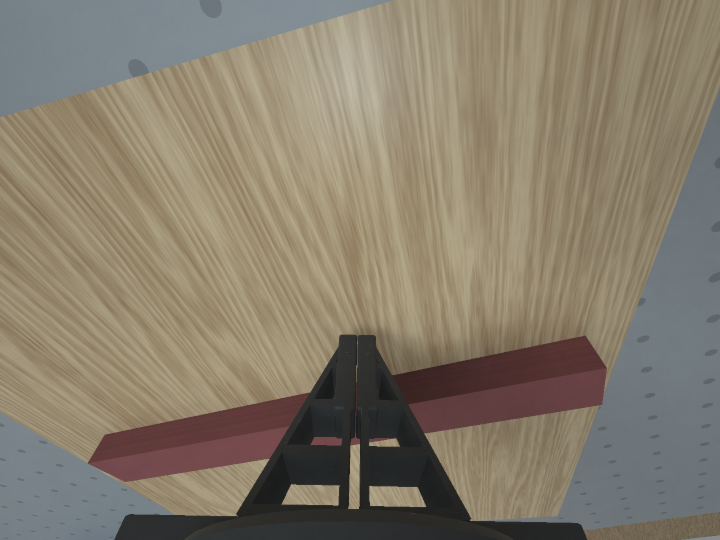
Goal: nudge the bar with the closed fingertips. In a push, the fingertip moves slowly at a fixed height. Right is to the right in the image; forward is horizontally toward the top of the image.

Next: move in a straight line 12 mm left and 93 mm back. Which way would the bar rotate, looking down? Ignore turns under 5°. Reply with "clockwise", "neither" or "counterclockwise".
clockwise

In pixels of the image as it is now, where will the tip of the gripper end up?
(335, 462)

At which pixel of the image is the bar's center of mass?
(313, 422)

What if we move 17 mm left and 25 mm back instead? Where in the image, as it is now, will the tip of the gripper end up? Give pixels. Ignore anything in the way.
(314, 390)

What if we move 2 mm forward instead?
(357, 347)

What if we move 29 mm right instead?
(437, 351)

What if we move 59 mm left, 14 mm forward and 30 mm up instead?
(131, 407)

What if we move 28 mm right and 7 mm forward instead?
(439, 338)
